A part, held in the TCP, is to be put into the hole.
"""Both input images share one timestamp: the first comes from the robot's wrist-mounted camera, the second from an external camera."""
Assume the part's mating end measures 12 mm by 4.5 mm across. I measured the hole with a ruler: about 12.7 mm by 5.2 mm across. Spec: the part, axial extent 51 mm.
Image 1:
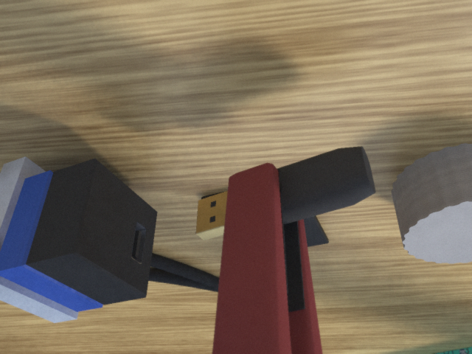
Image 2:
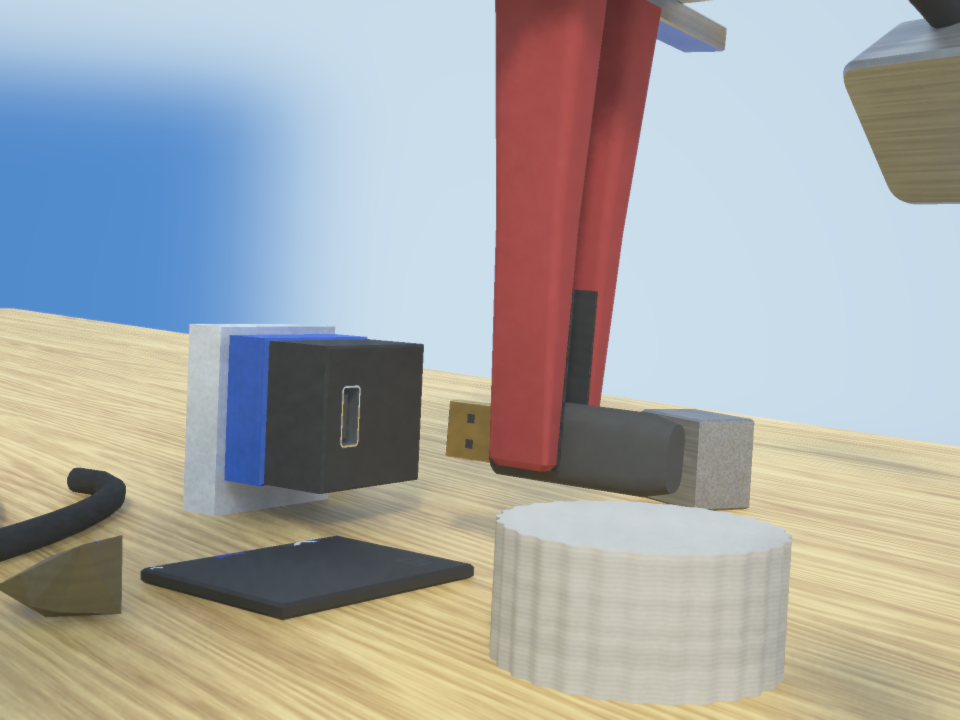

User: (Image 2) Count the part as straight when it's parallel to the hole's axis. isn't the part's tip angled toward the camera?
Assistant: yes

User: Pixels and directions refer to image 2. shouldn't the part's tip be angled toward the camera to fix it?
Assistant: no

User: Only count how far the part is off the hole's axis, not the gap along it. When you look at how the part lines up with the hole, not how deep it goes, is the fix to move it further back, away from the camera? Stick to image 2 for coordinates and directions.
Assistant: No

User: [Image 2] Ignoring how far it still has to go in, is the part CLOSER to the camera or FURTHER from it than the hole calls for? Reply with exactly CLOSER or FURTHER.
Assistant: FURTHER

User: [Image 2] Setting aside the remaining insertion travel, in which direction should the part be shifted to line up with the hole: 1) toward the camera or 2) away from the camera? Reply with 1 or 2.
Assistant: 1
